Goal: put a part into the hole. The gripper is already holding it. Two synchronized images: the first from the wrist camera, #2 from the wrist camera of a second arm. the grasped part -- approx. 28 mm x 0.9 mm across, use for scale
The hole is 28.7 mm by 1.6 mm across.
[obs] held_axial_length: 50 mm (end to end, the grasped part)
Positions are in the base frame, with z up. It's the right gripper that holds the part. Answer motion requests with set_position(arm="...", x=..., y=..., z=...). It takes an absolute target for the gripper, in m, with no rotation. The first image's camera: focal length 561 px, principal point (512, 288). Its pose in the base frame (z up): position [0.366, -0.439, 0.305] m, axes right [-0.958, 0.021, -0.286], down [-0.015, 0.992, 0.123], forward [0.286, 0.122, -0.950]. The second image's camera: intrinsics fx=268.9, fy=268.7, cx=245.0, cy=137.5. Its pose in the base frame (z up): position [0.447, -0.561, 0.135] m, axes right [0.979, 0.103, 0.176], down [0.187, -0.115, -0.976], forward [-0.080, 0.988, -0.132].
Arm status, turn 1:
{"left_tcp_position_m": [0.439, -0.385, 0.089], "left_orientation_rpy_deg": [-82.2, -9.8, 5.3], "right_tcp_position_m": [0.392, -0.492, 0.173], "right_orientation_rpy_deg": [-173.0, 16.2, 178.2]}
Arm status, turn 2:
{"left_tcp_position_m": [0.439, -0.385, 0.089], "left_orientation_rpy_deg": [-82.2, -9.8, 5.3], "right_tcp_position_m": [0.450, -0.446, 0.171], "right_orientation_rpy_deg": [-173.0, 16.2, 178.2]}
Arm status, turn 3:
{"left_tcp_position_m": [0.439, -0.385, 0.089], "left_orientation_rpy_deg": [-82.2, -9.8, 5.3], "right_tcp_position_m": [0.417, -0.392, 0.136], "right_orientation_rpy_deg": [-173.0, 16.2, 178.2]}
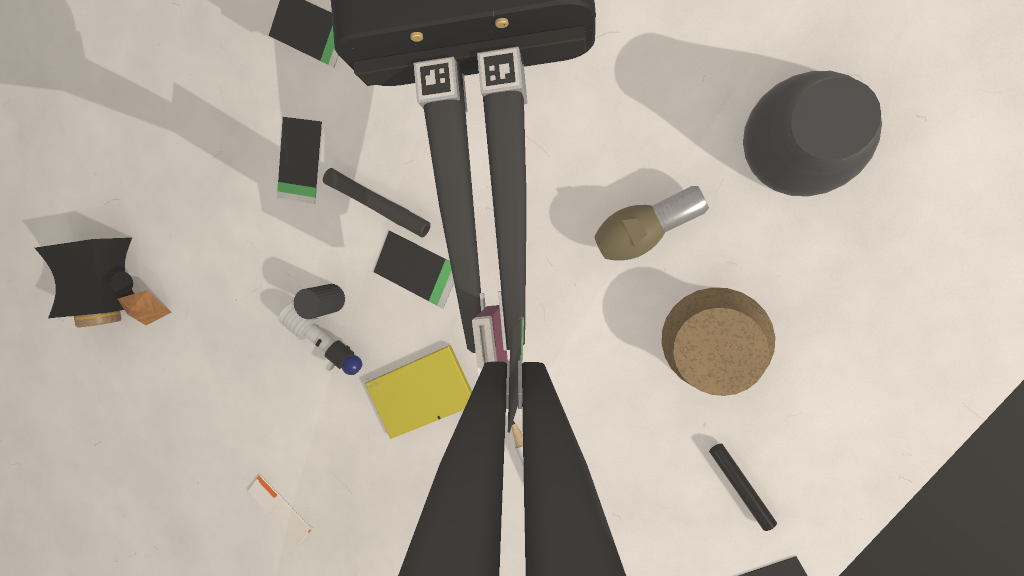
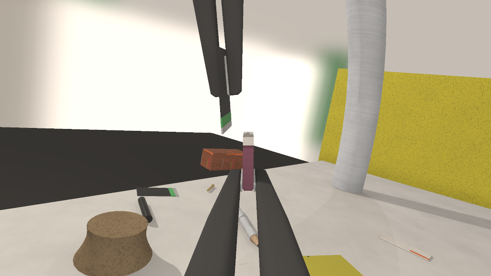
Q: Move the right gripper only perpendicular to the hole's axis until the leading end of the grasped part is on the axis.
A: set_position(arm="right", x=0.430, y=-0.388, z=0.138)

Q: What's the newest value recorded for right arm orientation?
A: [-173.0, 16.2, 178.2]

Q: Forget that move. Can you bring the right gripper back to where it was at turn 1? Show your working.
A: Now at [0.417, -0.392, 0.136]
Move by [-0.025, -0.100, 0.037]
x: 0.417 - 0.025 = 0.392
y: -0.392 - 0.100 = -0.492
z: 0.136 + 0.037 = 0.173
So: set_position(arm="right", x=0.392, y=-0.492, z=0.173)
